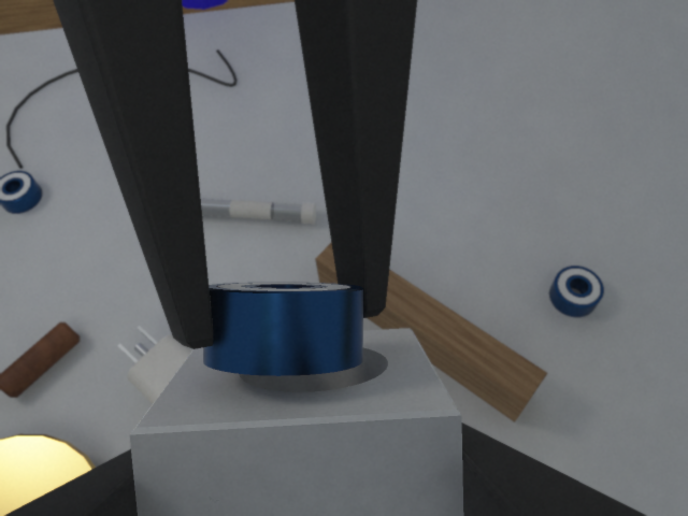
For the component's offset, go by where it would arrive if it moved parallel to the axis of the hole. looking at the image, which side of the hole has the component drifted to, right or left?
left

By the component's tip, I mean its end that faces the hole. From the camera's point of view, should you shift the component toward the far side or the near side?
The far side

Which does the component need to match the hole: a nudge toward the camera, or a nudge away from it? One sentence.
It needs a nudge away from the camera.

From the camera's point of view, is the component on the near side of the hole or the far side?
The near side.

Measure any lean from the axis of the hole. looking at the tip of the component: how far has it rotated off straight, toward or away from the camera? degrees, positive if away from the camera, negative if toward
-7°

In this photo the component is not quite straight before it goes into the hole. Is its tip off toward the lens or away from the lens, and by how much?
Toward the lens, 7°

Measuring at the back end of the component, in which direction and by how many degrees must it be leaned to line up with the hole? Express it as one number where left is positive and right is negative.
+4°

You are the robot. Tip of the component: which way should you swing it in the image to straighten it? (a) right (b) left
a

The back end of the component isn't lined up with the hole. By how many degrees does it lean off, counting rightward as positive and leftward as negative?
+4°
